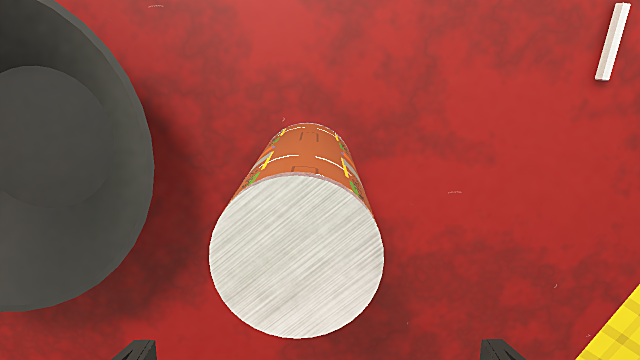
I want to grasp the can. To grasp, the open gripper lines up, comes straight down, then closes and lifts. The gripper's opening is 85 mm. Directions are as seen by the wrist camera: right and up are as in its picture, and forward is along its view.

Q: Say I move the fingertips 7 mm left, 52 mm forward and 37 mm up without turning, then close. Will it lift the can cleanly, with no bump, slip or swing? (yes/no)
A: yes
